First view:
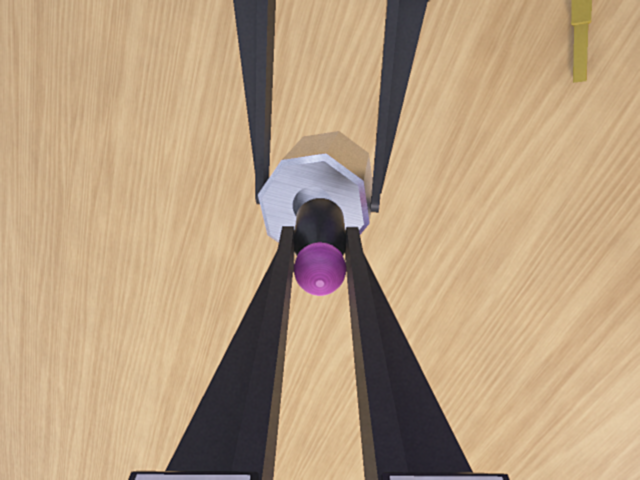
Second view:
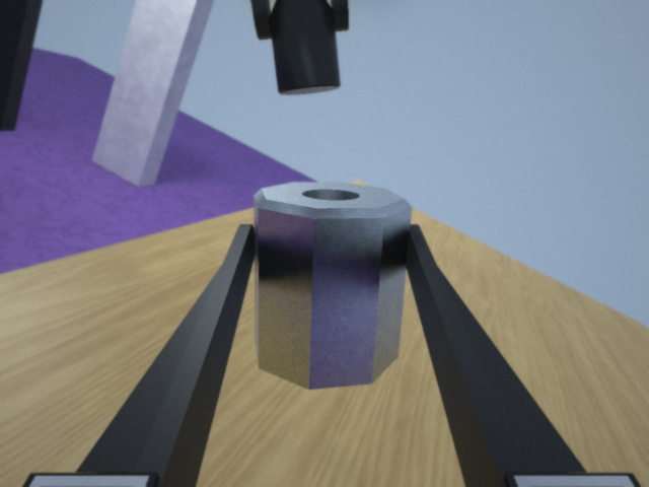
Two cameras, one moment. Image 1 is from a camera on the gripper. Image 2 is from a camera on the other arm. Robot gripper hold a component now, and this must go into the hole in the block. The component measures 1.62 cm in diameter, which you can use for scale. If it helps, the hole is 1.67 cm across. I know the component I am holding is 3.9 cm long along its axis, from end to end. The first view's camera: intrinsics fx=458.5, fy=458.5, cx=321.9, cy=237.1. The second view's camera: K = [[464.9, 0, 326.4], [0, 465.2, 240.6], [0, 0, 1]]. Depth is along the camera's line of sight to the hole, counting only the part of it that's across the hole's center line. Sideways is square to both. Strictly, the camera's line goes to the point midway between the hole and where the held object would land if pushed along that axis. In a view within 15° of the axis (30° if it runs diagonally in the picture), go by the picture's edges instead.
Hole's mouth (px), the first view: (312, 206)
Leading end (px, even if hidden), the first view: (320, 219)
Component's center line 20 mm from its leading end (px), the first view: (320, 248)
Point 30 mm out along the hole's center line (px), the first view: (299, 236)
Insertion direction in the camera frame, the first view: [0.14, -0.39, 0.91]
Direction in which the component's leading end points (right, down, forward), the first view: [0.00, -0.46, 0.89]
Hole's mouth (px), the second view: (330, 194)
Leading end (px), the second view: (309, 90)
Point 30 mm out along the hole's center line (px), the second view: (335, 83)
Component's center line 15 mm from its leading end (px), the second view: (302, 28)
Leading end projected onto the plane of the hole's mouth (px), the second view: (306, 197)
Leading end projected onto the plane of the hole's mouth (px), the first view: (330, 194)
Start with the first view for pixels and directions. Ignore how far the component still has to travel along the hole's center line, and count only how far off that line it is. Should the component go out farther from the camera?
Yes
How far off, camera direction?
7.8 mm too close to the camera.
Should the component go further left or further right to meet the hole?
left
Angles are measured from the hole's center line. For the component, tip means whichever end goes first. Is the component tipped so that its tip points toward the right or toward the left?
Its tip points toward the left.
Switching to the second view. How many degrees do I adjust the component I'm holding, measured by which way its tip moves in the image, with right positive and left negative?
-8°
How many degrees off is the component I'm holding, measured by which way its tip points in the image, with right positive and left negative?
8°
